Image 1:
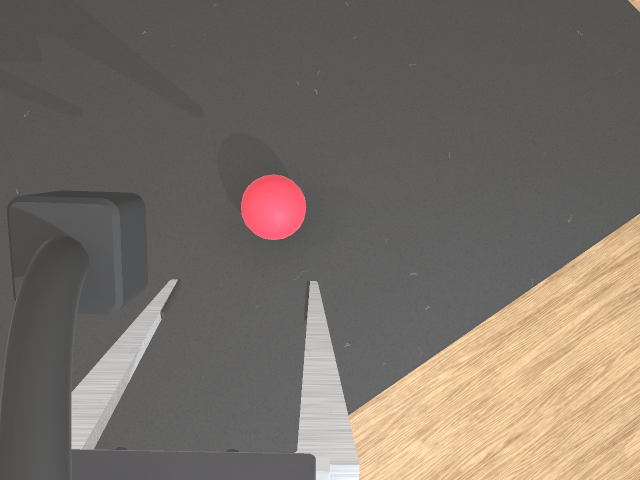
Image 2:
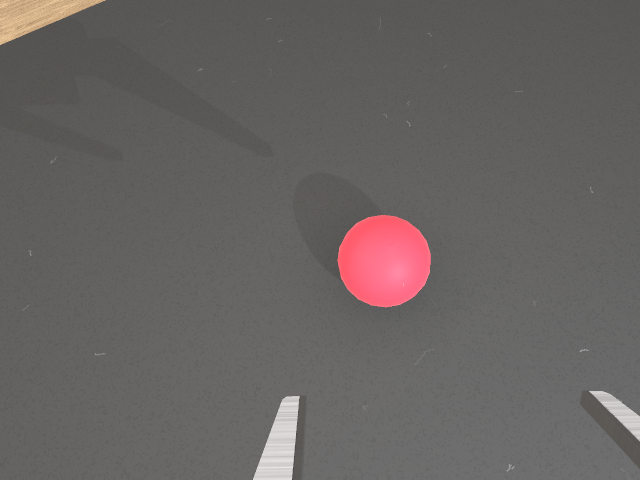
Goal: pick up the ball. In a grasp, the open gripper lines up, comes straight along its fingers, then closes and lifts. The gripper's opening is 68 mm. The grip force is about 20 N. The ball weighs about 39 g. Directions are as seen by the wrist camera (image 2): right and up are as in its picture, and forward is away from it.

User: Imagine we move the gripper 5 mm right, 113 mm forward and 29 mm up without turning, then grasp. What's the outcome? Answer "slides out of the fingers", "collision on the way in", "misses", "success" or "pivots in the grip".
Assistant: success

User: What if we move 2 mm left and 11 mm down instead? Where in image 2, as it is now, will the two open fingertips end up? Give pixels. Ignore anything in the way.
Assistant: [296, 445] and [569, 441]

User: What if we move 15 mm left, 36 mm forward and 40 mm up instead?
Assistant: [267, 242] and [467, 238]

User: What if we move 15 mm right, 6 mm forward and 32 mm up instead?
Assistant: [362, 273] and [621, 267]

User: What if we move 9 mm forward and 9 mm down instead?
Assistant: [307, 420] and [557, 416]

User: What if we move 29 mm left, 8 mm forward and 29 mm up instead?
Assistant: [200, 282] and [452, 276]
